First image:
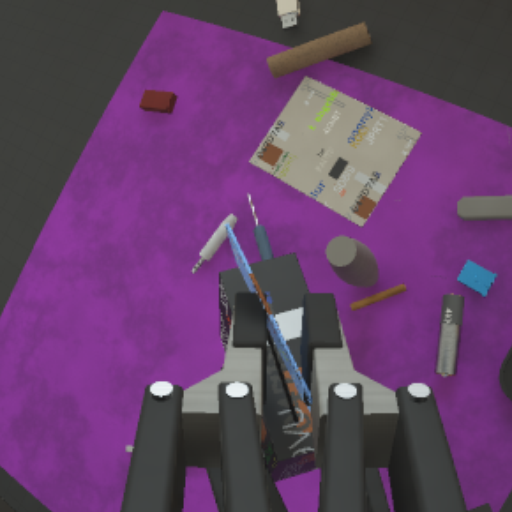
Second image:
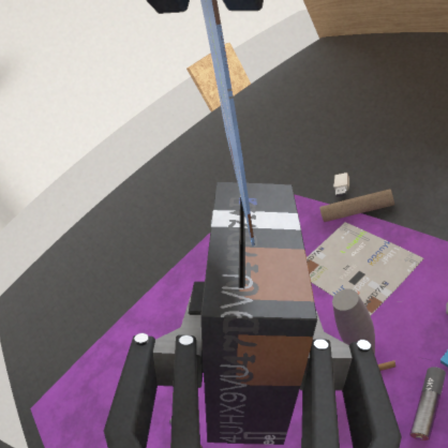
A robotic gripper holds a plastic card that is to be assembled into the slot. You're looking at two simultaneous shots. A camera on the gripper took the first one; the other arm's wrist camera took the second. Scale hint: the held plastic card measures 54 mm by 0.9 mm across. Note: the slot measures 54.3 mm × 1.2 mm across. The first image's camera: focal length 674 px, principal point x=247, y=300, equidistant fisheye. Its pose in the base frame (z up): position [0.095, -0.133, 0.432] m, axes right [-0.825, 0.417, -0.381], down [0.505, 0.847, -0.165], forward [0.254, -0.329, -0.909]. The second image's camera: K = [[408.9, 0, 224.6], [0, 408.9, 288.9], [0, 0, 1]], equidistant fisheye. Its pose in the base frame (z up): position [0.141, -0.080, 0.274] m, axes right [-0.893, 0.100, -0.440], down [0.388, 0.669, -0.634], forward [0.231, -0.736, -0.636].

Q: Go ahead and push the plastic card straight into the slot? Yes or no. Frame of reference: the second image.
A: No. Swing the plastic card's rear end 8° right and 18° away from the camera, pivoting on its leading end. Twist it 9° clockwise, as seen from its rear end. Move the plastic card 1.9 mm right and 4.5 mm towards the camera. Then guide it straight in.
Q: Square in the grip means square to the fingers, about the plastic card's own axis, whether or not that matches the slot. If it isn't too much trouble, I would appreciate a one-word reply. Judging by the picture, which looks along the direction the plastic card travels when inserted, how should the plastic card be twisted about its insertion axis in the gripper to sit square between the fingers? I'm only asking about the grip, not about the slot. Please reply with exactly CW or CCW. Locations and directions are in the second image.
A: CW
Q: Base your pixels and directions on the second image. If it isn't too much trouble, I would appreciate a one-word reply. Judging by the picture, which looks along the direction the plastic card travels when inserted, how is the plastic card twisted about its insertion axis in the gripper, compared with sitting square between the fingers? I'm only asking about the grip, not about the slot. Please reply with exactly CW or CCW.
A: CCW
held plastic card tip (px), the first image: x=269, y=329
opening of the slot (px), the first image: x=275, y=354
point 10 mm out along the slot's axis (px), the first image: x=276, y=346
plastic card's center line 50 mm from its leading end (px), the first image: x=273, y=329
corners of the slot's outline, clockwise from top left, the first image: x=253, y=294, x=256, y=293, x=297, y=419, x=294, y=420
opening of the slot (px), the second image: x=242, y=234
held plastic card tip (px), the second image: x=238, y=180
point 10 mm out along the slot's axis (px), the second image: x=243, y=209
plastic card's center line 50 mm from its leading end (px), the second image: x=214, y=42
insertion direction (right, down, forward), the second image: [-0.01, 0.74, 0.67]
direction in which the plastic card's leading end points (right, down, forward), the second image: [0.14, 0.49, 0.86]
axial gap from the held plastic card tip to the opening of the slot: 18.1 mm
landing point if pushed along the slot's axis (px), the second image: x=237, y=227
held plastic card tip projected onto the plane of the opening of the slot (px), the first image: x=266, y=345
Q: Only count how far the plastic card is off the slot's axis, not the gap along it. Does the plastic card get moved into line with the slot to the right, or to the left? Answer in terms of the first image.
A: right
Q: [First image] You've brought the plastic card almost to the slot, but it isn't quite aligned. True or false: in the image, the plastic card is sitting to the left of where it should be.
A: True
